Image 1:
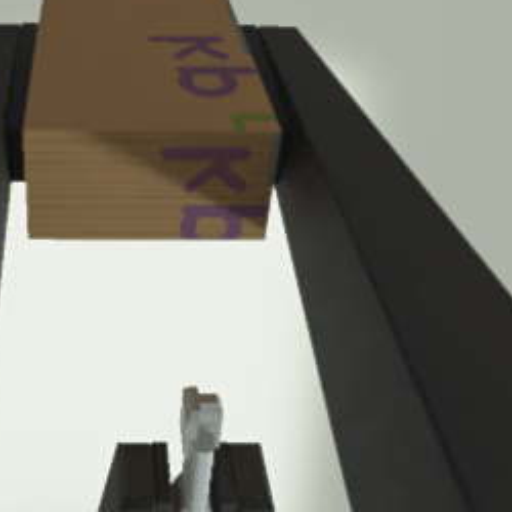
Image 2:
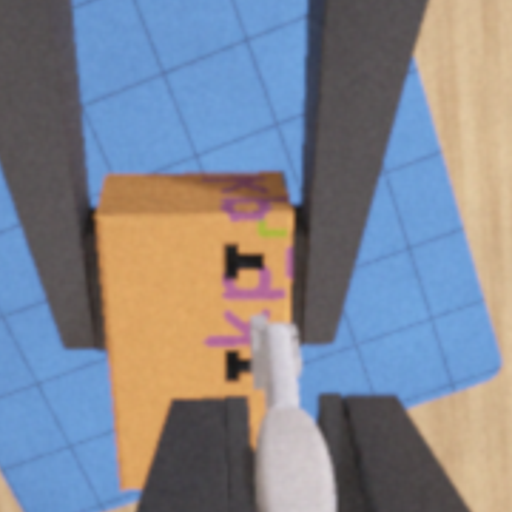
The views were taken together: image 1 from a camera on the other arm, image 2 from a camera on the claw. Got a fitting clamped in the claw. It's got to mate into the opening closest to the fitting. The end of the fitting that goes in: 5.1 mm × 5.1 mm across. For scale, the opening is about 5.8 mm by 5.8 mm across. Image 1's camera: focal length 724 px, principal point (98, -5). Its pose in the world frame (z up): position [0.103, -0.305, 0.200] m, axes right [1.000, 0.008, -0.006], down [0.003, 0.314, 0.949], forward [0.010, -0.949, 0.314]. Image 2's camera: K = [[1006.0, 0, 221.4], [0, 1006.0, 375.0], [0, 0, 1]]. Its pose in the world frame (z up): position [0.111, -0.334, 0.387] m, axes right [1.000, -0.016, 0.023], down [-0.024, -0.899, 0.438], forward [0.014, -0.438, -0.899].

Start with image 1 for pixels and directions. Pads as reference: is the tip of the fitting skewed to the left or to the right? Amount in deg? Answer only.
0°

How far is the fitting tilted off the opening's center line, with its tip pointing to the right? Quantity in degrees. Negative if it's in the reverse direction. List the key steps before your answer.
Tip at (204, 398)
20 mm back along its center line: (193, 490)
If it were straight, that would be at (194, 490)
The difference has a component of 0.3 px to the left
At about 7.08 px/mm, that's 0.3 / 7.08 = 0.0 mm
Its back end leans asin(0.0 / 20) = 0° that way
Answer: 0

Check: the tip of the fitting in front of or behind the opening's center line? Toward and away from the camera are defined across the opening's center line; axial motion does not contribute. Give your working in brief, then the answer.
Image 1: tip at (204, 398), opening at (197, 203)
Image 2: tip at (272, 327), opening at (244, 261)
Let g be the gap along the axis, d the offset away from image 1's camera, and s the offset to the right in image 1
s ≈ 3.4 mm
In image 1 it looks 24.7 mm out along the axis: 0.76 g - 0.65 d + 0.02 s = 24.7
In image 2 it looks 7.8 mm out along the axis: 0.45 g + 0.88 d - 0.13 s = 7.8
Solving: g = 28.1 mm, d = -5.0 mm
Answer: In front

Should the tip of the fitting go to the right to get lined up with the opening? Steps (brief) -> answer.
Tip at (204, 398), opening at (197, 203)
Gap along the axis ≈ 28.2 mm
Pushed straight in, it lands at (223, 237)
Its miss has a component of 28.7 px to the right
Scale that way ≈ 8.48 px/mm
Offset = 28.7 / 8.48 = 3.4 mm
Answer: No

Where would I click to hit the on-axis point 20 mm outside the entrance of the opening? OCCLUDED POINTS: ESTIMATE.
(186, 319)

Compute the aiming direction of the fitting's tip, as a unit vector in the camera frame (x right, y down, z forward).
[0.02, -0.90, -0.43]

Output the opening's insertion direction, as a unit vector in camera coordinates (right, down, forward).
[0.01, -0.90, -0.43]

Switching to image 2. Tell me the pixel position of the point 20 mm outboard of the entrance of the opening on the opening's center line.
(249, 334)

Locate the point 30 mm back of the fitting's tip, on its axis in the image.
(291, 497)

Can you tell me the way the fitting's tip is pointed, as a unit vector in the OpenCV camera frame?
[-0.02, -0.54, 0.84]

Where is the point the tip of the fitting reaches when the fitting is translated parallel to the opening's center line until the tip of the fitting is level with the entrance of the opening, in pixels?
(260, 224)
